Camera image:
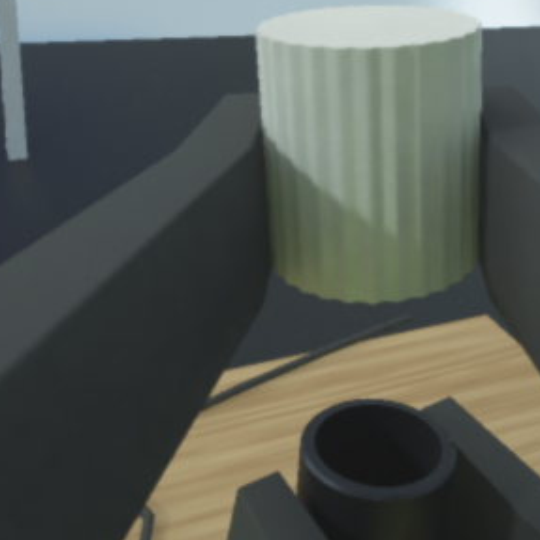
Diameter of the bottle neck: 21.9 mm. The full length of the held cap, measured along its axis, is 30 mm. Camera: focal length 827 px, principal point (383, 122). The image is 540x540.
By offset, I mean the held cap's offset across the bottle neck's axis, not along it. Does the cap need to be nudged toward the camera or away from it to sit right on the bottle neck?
Away from it

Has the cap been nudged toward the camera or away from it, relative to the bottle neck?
Toward it

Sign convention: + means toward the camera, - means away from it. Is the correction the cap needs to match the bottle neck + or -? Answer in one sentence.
The correction is -.

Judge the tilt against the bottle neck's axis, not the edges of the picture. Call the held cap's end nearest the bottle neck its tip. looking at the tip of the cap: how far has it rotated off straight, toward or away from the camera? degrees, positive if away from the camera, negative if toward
+2°

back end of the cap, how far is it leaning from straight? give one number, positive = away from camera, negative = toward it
-2°

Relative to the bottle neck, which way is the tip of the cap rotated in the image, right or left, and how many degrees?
Right, 7 degrees

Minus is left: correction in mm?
3.1 mm
